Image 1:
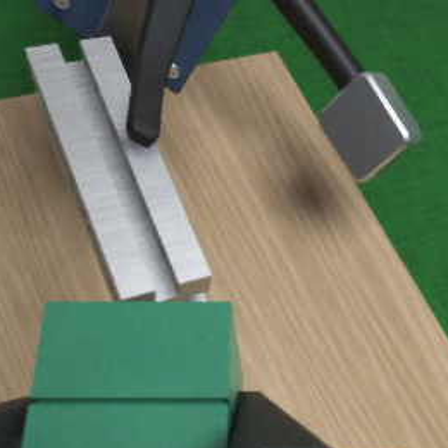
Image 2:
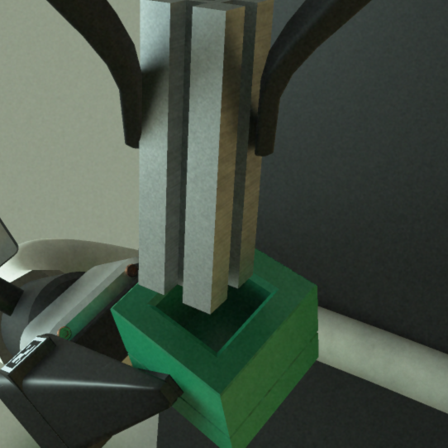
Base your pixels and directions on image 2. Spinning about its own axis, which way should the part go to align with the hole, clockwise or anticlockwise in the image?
It should go clockwise.
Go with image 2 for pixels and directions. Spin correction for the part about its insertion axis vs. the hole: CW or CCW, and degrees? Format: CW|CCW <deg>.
CW 10.6
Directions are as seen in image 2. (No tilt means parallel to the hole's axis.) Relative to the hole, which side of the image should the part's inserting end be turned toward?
Right
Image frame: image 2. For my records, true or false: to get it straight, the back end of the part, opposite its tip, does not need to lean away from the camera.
True
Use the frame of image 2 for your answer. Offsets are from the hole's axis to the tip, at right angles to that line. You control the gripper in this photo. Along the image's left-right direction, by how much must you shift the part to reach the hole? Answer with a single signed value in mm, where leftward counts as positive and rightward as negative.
-2.9 mm
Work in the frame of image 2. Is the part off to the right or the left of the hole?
It's off to the left.
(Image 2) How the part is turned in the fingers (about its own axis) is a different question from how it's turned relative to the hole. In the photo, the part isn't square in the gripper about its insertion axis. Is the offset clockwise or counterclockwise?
Clockwise
